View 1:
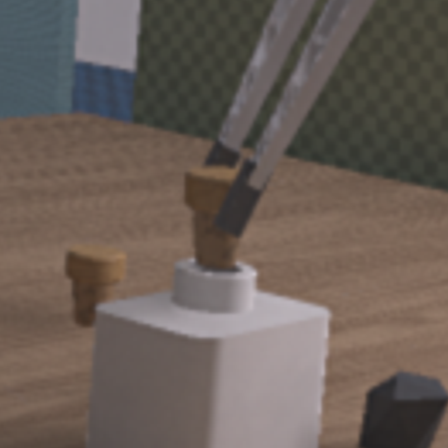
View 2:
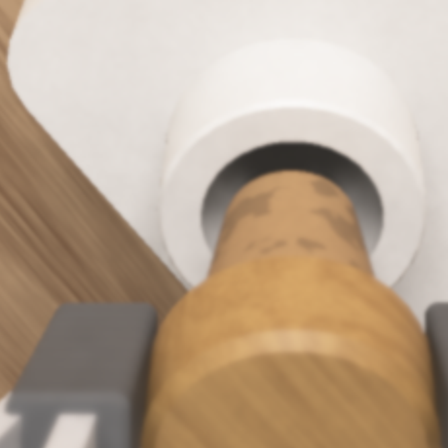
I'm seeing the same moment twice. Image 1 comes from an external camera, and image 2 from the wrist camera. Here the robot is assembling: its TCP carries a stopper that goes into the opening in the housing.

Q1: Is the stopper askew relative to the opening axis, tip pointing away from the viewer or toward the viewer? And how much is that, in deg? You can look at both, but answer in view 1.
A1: away, 0.2°
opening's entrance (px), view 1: (215, 267)
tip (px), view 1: (215, 263)
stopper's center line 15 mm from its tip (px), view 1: (219, 213)
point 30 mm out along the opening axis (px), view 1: (223, 166)
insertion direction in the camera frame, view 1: [-0.08, 0.99, 0.13]
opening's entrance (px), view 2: (292, 218)
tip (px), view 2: (290, 228)
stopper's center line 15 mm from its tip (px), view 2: (291, 345)
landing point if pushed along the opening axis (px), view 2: (290, 219)
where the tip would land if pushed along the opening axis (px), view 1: (214, 267)
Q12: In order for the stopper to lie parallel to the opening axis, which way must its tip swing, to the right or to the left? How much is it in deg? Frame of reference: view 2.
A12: right, 0.2°
